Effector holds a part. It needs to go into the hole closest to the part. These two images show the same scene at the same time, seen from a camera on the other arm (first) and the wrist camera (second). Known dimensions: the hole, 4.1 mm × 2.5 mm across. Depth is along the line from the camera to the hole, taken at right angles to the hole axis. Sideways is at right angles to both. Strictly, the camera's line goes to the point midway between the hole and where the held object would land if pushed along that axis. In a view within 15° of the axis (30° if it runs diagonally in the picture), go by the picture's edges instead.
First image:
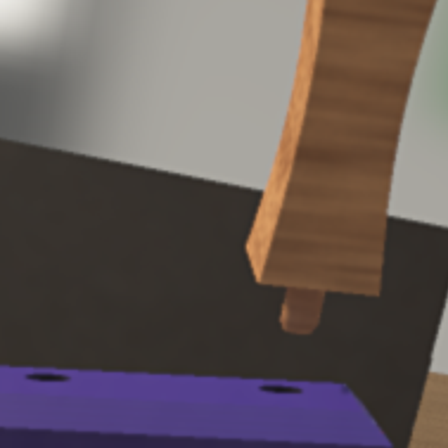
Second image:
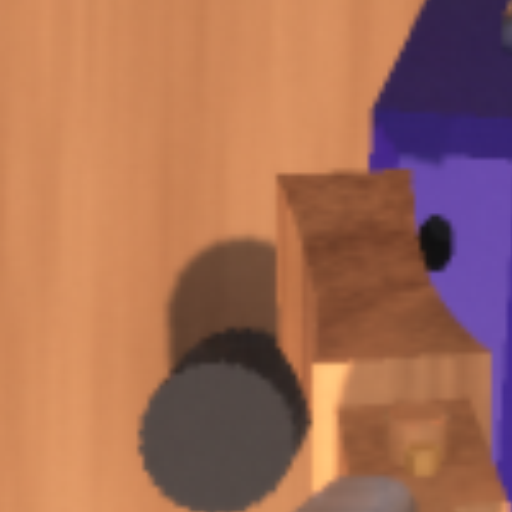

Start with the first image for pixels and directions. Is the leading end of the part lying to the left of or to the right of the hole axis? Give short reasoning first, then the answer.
Leading end at (297, 330), hole at (280, 389)
Gap along the axis ≈ 4.1 mm
Pushed straight in, it lands at (293, 371)
Its miss has a component of 11.4 px to the right
Scale that way ≈ 10.91 px/mm
Offset = 11.4 / 10.91 = 1.0 mm
Answer: Right
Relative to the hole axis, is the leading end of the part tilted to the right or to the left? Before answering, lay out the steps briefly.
Leading end at (297, 330)
20 mm back along its center line: (341, 124)
If it were straight, that would be at (316, 115)
The difference has a component of 24.8 px to the right
At about 11.45 px/mm, that's 24.8 / 11.45 = 2.2 mm
Its rear end leans asin(2.2 / 20) = 6° that way, so its leading end points to the left
Answer: Left
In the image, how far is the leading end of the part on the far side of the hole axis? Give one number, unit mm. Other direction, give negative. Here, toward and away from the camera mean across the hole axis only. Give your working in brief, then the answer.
The first image: leading end at (297, 330), hole at (280, 389)
The second image: leading end at (337, 229), hole at (435, 243)
Let g be the gap along the axis, d the offset away from the first image's camera, and s the offset to the right in the first image
s ≈ 1.0 mm
In the first image it looks 5.7 mm out along the axis: 0.96 g + 0.28 d = 5.7
In the second image it looks -6.4 mm across the axis (right is positive): -1.0 d - 0.07 s = -6.4
Solving: g = 4.1 mm, d = 6.3 mm
Answer: +6.3
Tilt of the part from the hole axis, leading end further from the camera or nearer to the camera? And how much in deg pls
Further, 12°
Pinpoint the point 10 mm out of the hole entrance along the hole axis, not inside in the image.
(290, 279)
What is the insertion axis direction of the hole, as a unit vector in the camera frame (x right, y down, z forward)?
[-0.06, 0.98, 0.20]
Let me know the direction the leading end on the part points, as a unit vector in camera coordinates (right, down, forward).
[-0.13, 0.90, 0.42]
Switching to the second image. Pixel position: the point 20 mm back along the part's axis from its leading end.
(364, 328)
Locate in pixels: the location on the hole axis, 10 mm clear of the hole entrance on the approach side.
(417, 299)
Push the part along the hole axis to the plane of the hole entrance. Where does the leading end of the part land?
(347, 208)
